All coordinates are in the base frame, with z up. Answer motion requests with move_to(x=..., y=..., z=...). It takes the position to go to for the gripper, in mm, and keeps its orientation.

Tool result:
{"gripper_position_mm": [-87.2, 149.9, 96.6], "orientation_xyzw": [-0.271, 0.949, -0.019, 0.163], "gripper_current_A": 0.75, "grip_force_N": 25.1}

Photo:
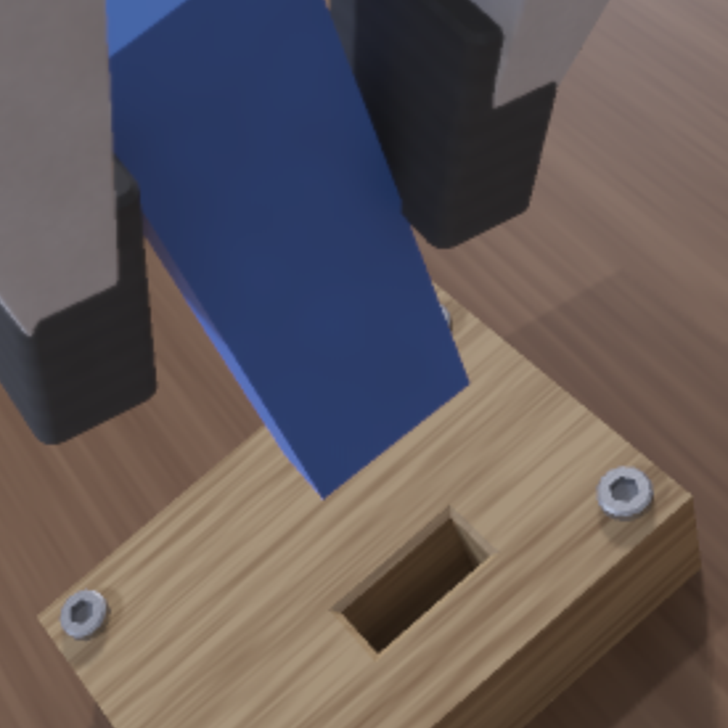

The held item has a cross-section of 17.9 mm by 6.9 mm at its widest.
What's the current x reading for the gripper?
-87.2 mm
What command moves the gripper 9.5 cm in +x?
move_to(x=7.8, y=149.9, z=96.6)
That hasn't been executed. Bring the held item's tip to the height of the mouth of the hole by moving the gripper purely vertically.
move_to(x=-87.2, y=149.9, z=51.8)
